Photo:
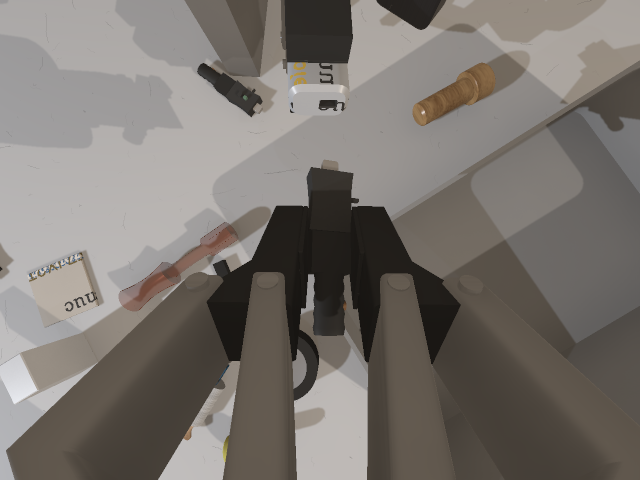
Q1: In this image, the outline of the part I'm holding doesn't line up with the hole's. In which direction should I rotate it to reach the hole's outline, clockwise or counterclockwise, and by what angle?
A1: Counterclockwise, 11°.
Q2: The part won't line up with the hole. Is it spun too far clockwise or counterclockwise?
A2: It's spun 11° too far clockwise.
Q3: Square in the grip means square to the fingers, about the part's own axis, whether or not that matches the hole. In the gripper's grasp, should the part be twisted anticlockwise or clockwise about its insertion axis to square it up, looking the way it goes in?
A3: Anticlockwise
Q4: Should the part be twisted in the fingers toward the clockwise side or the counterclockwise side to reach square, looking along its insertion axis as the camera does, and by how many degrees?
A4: the counterclockwise side, 15 degrees
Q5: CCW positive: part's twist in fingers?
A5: -15°
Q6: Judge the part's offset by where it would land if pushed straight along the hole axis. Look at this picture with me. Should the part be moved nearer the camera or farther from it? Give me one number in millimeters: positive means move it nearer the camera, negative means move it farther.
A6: +2 mm
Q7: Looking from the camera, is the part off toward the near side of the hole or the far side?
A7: Far side
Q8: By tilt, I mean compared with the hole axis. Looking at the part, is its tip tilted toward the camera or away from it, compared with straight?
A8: away
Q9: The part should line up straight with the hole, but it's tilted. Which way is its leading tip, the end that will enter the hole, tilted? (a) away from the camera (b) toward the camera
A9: a
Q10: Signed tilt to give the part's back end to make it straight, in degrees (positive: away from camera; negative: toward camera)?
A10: +2°
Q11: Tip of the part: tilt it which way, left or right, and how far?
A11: 3° to the left
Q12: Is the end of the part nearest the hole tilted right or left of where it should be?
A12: right
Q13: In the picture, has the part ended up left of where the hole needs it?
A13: Yes
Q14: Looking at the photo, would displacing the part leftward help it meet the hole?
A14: No
